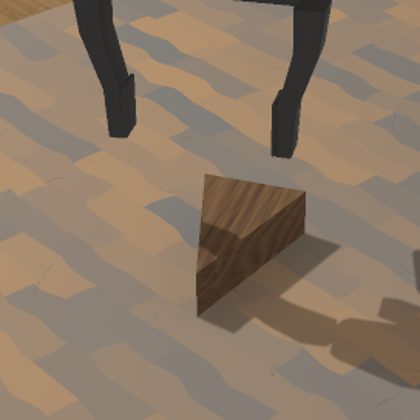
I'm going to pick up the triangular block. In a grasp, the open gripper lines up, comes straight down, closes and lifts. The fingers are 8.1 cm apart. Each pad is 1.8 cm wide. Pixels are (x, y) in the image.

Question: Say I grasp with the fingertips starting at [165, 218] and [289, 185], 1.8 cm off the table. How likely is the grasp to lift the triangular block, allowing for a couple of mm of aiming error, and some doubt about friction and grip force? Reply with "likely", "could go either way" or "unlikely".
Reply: could go either way
